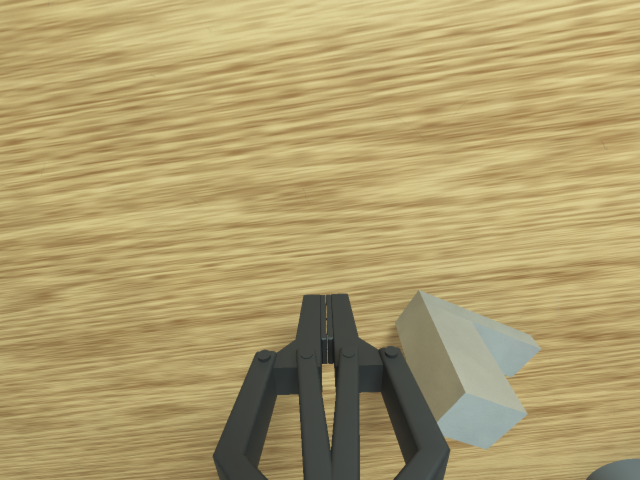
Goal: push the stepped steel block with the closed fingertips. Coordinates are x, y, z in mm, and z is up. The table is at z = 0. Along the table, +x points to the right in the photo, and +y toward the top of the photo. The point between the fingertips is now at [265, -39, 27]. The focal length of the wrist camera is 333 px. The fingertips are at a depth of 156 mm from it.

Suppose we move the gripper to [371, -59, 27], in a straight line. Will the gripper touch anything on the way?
Yes.

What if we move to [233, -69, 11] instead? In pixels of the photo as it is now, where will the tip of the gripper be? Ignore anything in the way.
[267, 331]

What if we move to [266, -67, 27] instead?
[328, 349]

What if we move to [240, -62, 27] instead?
[276, 342]

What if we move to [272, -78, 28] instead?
[338, 366]

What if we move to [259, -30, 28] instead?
[312, 292]
